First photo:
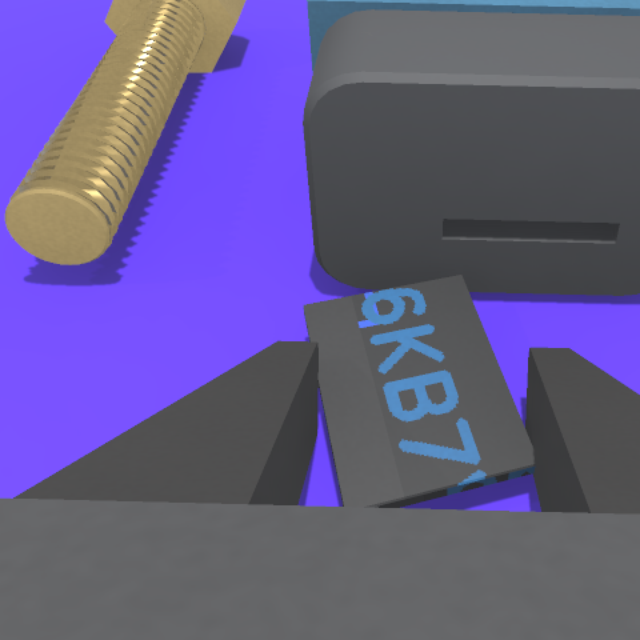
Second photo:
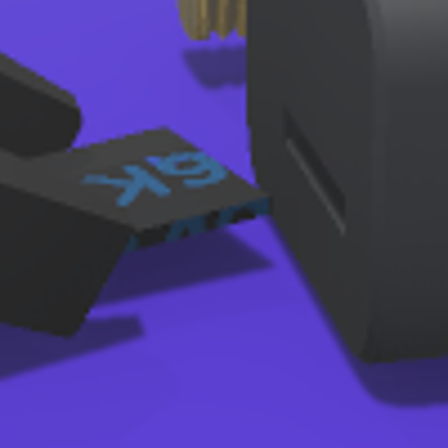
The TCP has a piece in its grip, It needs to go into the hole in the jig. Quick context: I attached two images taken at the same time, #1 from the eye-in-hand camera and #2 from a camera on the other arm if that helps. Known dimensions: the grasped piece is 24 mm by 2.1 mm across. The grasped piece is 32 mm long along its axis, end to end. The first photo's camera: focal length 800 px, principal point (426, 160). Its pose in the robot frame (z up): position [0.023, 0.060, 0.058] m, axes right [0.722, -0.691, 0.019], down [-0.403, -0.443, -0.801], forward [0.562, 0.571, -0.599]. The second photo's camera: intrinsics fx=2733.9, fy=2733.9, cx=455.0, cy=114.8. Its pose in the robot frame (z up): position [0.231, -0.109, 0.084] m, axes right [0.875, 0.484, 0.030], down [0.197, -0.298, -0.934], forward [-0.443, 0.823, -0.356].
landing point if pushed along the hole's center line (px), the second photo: (266, 164)
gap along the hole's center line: 5.4 mm
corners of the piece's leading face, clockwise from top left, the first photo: (302, 304), (461, 273), (460, 282), (303, 313)
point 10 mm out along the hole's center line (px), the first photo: (536, 279)
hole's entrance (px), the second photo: (313, 167)
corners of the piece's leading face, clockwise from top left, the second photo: (166, 125), (271, 195), (272, 214), (168, 142)
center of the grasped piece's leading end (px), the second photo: (217, 168)
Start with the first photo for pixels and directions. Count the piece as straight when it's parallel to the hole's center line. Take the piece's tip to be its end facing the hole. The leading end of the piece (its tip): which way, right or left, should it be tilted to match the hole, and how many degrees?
Right, 16°
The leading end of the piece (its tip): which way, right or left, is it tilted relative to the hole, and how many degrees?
Left, 16°
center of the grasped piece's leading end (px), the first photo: (383, 293)
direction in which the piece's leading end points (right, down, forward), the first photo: [-0.27, -0.62, 0.74]
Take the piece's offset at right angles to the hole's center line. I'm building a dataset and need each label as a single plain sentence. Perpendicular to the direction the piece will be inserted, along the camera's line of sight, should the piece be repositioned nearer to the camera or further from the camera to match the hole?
It should be repositioned nearer to the camera.
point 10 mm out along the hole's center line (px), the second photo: (216, 175)
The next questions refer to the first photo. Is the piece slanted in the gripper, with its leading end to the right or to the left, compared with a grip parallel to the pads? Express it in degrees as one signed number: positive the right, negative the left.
-16
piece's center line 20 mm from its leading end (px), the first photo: (418, 407)
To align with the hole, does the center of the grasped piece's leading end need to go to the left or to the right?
right
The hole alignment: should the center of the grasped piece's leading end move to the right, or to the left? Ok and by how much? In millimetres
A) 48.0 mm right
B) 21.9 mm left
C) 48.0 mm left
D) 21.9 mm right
D
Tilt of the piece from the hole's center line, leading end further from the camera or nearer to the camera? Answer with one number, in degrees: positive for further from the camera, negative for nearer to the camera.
-4
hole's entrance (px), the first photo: (530, 231)
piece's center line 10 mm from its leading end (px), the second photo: (135, 189)
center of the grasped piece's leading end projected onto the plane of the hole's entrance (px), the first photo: (386, 267)
